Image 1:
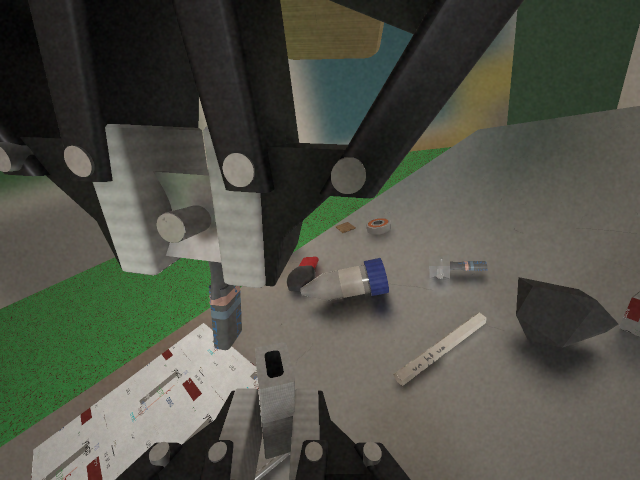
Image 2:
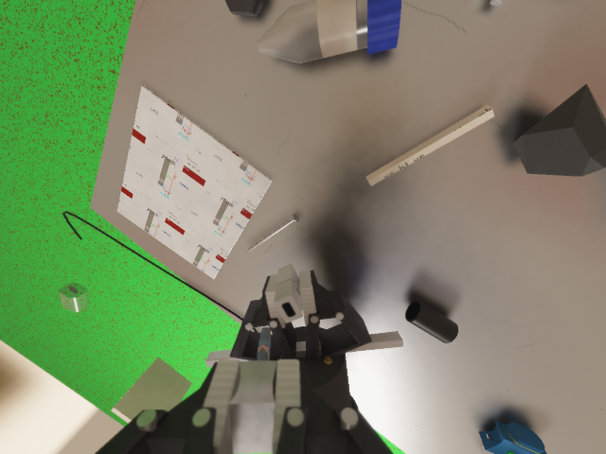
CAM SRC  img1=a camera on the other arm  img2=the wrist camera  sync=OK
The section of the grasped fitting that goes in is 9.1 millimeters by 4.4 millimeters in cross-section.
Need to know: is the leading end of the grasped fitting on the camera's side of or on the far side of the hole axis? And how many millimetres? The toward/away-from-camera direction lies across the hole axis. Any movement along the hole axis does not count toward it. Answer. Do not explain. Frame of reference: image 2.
Far side, 5.5 mm

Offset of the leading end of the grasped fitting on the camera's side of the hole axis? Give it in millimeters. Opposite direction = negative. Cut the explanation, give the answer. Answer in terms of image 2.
-5.5

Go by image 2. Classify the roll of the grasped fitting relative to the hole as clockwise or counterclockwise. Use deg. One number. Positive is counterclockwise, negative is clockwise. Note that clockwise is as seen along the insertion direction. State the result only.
-25

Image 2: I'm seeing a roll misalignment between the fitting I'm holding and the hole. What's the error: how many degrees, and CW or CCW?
25° CW

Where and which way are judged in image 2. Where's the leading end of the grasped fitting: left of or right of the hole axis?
Left

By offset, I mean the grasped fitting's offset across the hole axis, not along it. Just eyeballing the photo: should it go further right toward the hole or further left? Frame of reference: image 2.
It should go further right.

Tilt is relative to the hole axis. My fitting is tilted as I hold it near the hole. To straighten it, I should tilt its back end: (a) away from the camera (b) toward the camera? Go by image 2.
a

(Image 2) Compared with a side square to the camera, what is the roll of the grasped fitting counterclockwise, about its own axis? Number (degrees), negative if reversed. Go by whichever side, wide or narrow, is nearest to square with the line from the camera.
8

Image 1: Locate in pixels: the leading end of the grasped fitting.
[228, 338]

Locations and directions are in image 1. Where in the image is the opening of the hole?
[273, 363]

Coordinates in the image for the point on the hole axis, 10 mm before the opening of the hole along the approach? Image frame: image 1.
[272, 338]

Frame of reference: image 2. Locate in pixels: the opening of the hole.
[288, 309]

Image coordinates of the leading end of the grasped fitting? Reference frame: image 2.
[266, 334]

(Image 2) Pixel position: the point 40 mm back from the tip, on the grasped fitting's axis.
[254, 419]

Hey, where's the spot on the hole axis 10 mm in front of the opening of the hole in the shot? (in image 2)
[288, 323]

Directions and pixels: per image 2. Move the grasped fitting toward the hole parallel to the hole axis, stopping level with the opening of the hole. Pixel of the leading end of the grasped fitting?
[268, 317]

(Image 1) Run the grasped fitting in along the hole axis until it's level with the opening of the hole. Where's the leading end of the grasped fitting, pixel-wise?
[233, 370]

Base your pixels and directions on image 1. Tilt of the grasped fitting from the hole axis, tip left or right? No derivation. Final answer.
Left
